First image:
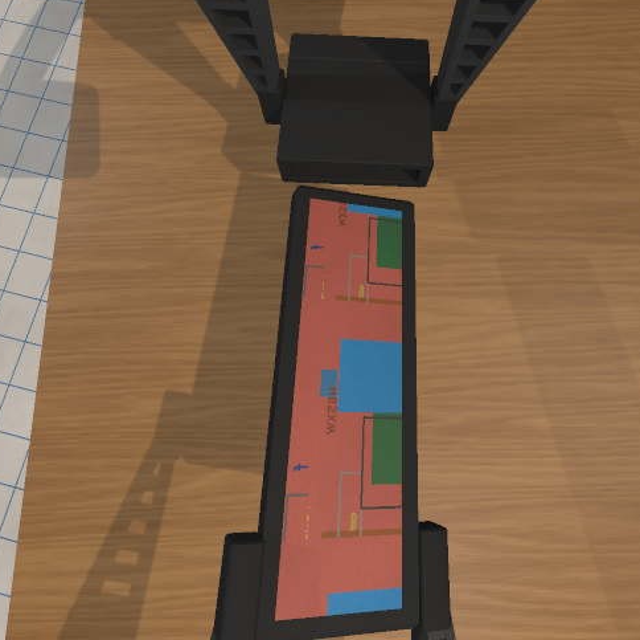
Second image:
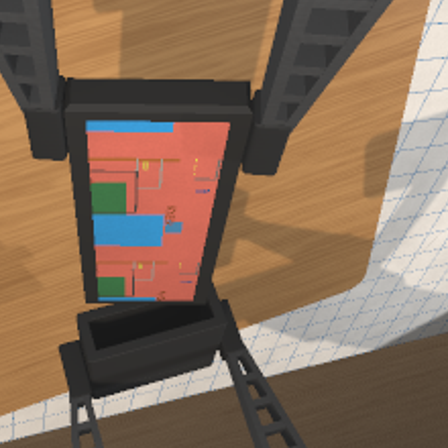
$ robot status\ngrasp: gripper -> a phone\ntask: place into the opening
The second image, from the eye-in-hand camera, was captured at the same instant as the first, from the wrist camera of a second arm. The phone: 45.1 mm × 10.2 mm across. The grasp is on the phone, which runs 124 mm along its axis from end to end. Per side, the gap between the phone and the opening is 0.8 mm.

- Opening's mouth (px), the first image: (354, 174)
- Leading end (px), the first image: (353, 196)
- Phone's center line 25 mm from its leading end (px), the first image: (351, 263)
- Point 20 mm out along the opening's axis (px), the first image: (352, 227)
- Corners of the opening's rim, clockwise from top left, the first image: (289, 164), (420, 170), (416, 183), (292, 178)
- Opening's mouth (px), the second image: (151, 318)
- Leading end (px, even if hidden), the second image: (145, 292)
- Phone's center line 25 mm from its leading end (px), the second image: (147, 265)
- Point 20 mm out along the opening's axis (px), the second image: (153, 299)
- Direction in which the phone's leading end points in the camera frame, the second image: [-0.03, 0.50, 0.87]
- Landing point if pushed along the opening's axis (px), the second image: (145, 297)
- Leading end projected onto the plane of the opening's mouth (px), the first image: (354, 183)
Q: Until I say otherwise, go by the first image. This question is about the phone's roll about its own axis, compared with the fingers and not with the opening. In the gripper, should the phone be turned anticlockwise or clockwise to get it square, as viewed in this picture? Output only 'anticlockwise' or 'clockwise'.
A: clockwise
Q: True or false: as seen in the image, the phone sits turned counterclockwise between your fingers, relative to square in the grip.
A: True
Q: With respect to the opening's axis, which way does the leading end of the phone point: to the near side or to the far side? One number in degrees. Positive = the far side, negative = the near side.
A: -1
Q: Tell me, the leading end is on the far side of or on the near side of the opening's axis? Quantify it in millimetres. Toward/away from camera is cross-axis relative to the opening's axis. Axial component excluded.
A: 8.8 mm to the far side
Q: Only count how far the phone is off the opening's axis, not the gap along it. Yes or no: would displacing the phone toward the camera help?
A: Yes
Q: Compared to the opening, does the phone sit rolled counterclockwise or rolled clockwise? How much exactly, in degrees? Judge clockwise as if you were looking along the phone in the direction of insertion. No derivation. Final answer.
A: 16 degrees clockwise
